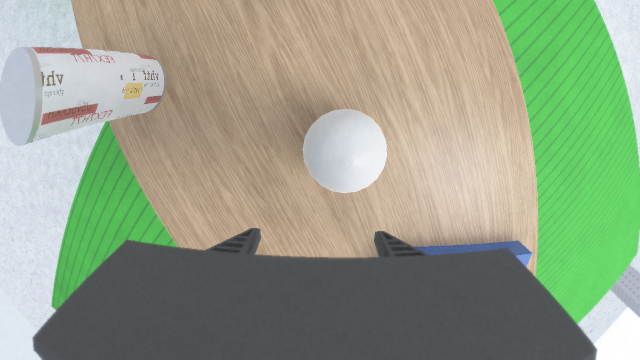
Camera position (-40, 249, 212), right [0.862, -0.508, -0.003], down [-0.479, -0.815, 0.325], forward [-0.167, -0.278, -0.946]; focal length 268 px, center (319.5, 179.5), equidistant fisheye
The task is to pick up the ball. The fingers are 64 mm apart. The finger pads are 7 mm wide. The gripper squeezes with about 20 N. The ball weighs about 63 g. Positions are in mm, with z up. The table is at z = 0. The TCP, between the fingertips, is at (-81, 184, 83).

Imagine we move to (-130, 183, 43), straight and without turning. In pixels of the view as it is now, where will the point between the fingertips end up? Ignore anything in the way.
(260, 236)

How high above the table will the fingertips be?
43 mm

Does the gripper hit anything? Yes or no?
No

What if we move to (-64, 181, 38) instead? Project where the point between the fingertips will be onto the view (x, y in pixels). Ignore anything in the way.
(339, 194)

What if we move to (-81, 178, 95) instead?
(323, 255)

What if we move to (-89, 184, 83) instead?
(303, 242)

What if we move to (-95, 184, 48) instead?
(300, 218)

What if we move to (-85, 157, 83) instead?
(332, 270)

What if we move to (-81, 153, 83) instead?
(343, 271)

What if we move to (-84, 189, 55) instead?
(309, 210)
